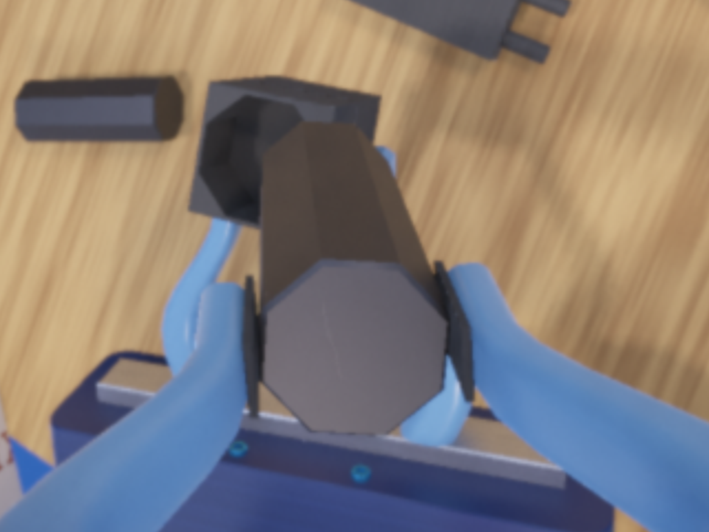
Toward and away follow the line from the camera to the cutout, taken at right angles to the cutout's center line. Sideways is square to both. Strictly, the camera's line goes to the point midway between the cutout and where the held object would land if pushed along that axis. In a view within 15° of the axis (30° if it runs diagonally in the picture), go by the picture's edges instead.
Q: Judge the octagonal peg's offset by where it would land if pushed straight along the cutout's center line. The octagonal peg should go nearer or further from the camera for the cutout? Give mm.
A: Further, 16.3 mm.

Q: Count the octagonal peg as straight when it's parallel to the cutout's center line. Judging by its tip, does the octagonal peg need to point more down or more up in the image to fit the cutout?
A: down

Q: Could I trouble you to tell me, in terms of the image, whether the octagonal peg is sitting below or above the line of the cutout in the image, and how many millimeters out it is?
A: Below, 9.4 mm

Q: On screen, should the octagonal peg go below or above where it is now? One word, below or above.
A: above

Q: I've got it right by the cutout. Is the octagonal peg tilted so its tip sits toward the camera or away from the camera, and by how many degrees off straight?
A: Tip away from the camera, 12.4°
